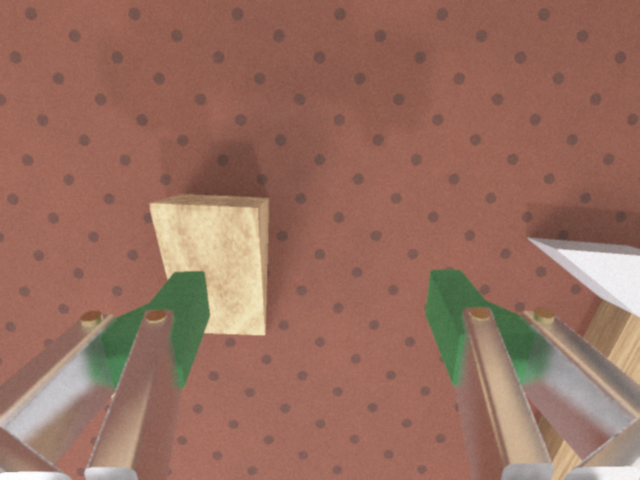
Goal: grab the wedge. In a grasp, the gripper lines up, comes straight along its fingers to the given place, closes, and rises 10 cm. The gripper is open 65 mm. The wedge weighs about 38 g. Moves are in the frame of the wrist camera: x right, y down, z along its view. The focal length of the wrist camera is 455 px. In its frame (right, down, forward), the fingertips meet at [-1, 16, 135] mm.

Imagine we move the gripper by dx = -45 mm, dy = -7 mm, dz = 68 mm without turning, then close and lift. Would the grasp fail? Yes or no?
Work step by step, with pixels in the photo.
Open fingertips: [143, 259] and [289, 258]
Their height above the table: 16 mm
Way in: clear.
The fingers overlap it by 12 mm from their tips.
Width at the pads: 41 mm
Once gripped, the pads press on it head-on.
Weight: about 38 g
Center of mass: [218, 252]
The pads can hold that.
Answer: No

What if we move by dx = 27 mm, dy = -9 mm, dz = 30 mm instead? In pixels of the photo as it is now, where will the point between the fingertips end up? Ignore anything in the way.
[391, 258]

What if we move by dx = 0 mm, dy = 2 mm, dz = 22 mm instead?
[318, 292]

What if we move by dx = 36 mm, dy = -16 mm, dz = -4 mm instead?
[443, 241]

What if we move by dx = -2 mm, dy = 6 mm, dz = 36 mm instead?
[311, 297]
